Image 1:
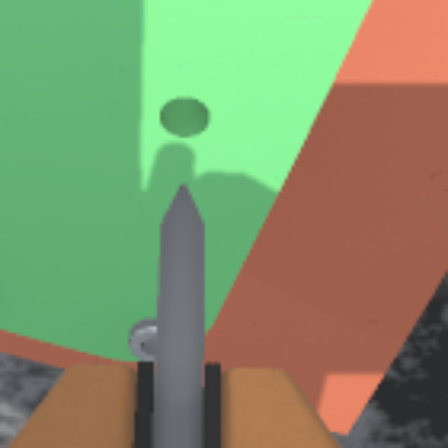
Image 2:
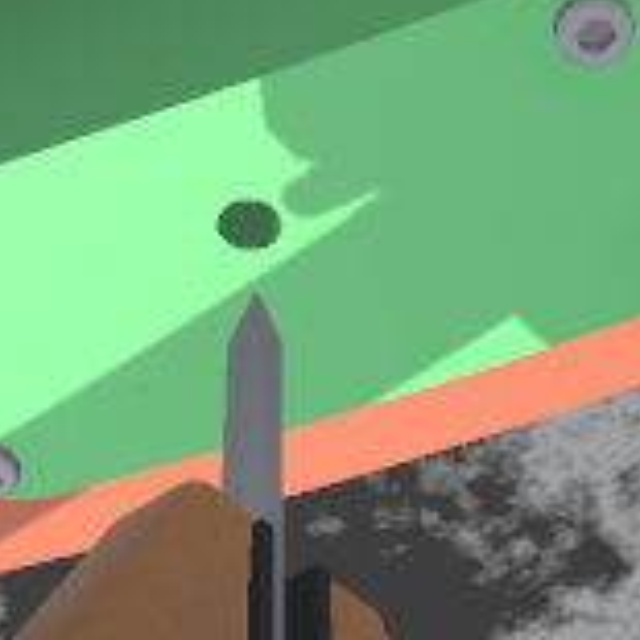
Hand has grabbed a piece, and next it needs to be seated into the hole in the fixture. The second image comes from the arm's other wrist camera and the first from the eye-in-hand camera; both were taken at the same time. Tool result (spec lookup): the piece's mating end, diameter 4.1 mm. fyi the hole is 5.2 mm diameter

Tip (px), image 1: [183, 185]
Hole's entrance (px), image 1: [184, 117]
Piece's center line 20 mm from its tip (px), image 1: [180, 327]
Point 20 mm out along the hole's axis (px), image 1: [181, 244]
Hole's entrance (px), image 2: [249, 225]
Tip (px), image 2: [256, 296]
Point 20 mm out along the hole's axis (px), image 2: [244, 389]
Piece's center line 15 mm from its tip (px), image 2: [253, 429]
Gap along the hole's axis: 10.1 mm
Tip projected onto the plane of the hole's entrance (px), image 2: [258, 218]
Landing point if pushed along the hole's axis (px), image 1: [185, 125]

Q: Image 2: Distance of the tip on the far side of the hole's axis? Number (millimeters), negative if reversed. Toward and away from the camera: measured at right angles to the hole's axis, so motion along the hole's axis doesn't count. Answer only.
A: -0.7

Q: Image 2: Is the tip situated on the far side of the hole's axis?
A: No
